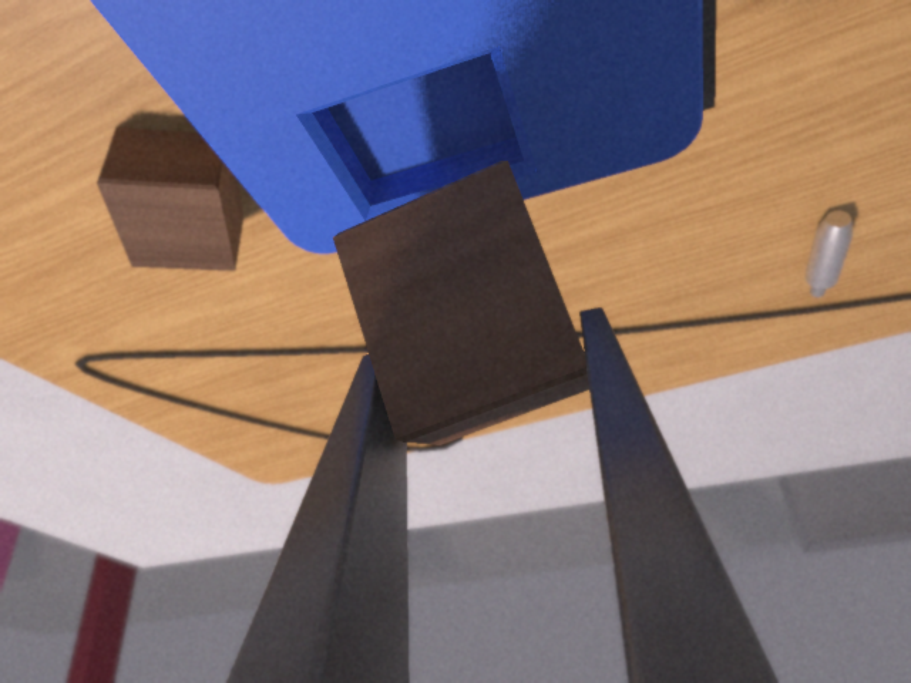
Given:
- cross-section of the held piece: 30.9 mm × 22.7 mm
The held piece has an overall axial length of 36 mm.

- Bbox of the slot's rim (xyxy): [311, 59, 525, 213]
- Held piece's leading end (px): [435, 220]
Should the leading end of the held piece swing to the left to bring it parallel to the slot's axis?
No
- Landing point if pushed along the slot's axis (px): [431, 155]
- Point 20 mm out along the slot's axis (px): [427, 223]
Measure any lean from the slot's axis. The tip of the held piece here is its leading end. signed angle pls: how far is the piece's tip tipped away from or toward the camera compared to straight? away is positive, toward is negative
-18°
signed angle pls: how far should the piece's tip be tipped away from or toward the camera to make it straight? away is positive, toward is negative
+18°
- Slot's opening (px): [423, 145]
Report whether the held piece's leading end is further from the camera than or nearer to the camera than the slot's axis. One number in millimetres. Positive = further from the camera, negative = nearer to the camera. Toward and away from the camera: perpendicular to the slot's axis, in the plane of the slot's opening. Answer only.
2
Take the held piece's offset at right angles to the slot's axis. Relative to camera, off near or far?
Far
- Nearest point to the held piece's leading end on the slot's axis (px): [427, 210]
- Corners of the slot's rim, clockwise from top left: [311, 119], [491, 59], [525, 168], [370, 213]
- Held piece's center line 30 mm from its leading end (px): [491, 377]
